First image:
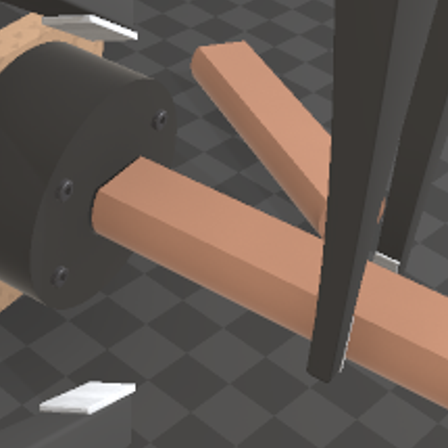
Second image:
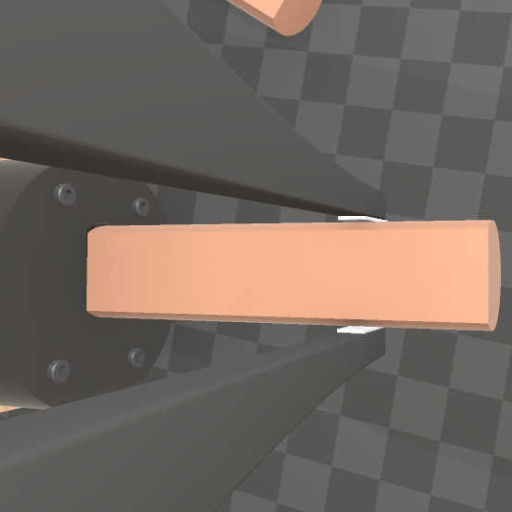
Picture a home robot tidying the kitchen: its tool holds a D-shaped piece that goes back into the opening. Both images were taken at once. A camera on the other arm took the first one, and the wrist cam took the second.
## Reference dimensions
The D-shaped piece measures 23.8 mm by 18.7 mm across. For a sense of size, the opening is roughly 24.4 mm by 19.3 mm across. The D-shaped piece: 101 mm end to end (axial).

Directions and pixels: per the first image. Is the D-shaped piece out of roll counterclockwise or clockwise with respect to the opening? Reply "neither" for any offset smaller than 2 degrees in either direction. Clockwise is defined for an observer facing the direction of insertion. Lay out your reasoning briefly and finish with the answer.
Across its tip, its midline runs from [116, 221] to [120, 165]
Matched to the opening, that would run from [116, 221] to [121, 164]
So it's rolled about 1° counterclockwise
Final answer: neither
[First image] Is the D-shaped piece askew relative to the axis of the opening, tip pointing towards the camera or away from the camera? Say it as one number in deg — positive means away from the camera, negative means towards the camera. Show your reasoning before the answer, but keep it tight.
Tip at [118, 193]
50 mm back along its center line: [283, 272]
If it were straight, that would be at [283, 272]
The difference has a component of 0.0 px away from the camera
At about 1.2 px/mm, that's 0.0 / 1.2 = 0.0 mm
Its back end leans asin(0.0 / 50) = 0° that way
Final answer: 0
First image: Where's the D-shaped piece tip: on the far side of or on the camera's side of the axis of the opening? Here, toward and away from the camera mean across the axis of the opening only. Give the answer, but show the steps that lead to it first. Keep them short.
The first image: tip at [118, 193], opening at [115, 193]
The second image: tip at [106, 271], opening at [105, 268]
Let g be the gap along the axis, d the offset away from the first image's camera, and s the offset downward in the first image
s ≈ -0.4 mm
In the first image it looks 0.7 mm out along the axis: 0.9 g + 0.43 d = 0.7
In the second image it looks 0.7 mm across the axis (down is positive): -0.75 d + 0.66 s = 0.7
Solving: g = 1.4 mm, d = -1.3 mm
Final answer: Camera's side
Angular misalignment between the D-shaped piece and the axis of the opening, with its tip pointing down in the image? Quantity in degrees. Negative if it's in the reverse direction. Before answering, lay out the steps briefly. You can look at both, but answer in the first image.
Tip at [118, 193]
50 mm back along its center line: [283, 272]
If it were straight, that would be at [283, 272]
The difference has a component of 0.0 px up in the image
At about 4.06 px/mm, that's 0.0 / 4.06 = 0.0 mm
Its back end leans asin(0.0 / 50) = 0° that way
Final answer: 0
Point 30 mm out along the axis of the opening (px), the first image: [211, 239]
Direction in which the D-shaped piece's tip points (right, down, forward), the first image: [-0.82, -0.38, 0.42]
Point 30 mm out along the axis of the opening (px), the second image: [204, 269]
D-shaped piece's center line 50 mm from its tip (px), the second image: [280, 273]
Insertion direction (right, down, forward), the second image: [-0.96, 0.00, 0.29]
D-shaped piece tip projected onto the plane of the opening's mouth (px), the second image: [102, 271]
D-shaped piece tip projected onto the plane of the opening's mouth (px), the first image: [114, 191]
